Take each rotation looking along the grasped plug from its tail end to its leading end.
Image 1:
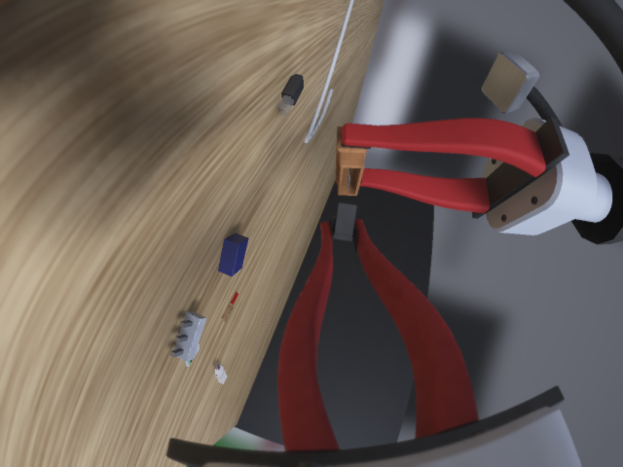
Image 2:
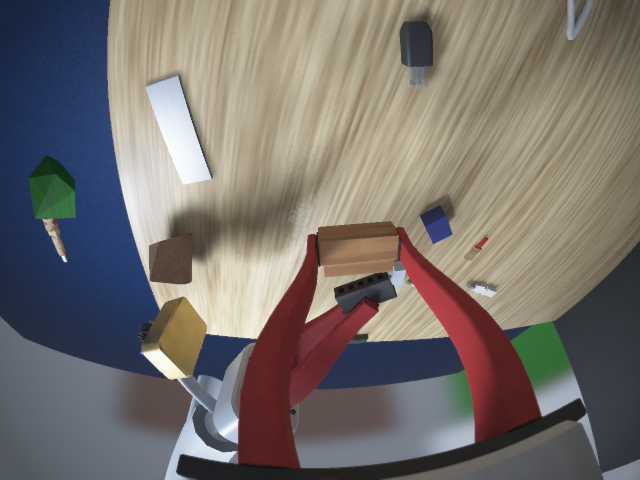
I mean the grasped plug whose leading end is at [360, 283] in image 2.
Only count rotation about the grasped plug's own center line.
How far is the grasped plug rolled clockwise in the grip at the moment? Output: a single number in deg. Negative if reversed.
-4
